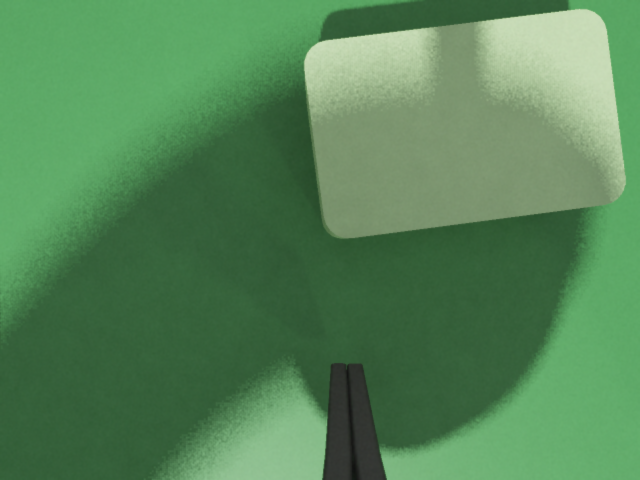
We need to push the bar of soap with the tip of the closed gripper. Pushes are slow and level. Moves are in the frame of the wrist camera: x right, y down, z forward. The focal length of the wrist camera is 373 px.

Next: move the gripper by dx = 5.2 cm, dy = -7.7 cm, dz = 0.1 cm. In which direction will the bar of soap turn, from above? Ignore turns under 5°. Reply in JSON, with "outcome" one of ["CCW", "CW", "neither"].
{"outcome": "CCW"}
